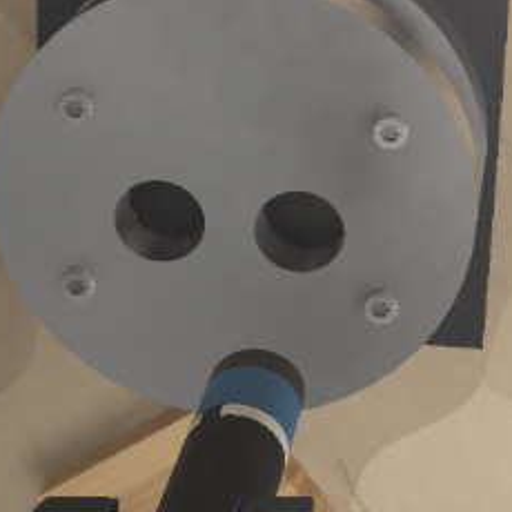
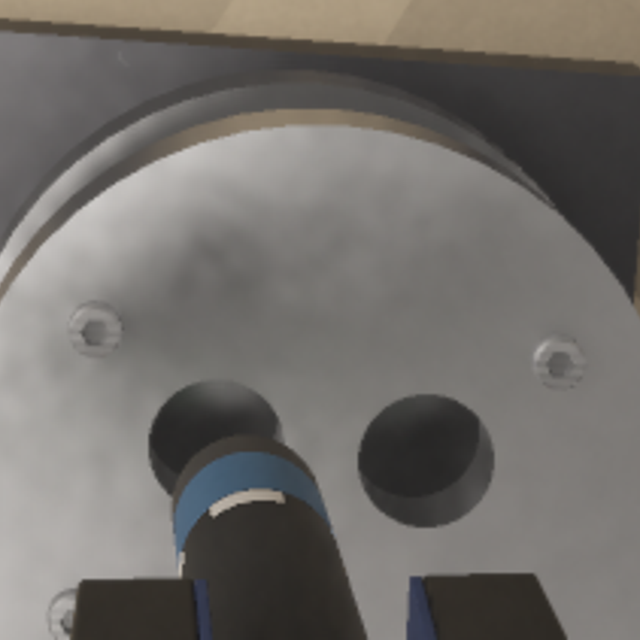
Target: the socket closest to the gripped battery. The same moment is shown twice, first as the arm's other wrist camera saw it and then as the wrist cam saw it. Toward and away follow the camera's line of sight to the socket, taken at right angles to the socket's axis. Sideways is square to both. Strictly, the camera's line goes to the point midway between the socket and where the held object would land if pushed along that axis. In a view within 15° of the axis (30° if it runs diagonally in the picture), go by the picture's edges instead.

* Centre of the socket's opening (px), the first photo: (299, 231)
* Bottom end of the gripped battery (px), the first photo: (257, 388)
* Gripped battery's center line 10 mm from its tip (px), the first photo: (235, 451)
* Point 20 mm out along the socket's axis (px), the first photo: (263, 326)
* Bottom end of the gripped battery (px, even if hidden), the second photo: (246, 507)
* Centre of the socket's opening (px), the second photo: (216, 446)
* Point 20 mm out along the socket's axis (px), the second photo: (238, 565)
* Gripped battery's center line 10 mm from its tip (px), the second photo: (261, 574)
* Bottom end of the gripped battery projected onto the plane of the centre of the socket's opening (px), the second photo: (219, 379)
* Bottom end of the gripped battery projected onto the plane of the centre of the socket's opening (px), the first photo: (299, 272)

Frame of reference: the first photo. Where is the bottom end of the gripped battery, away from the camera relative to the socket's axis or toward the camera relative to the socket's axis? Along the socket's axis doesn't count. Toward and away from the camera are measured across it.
Away

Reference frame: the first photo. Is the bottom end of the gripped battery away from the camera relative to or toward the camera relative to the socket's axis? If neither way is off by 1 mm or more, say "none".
Away

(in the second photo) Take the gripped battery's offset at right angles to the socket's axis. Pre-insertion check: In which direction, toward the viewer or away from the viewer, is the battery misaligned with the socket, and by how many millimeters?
Toward the viewer, 5.5 mm
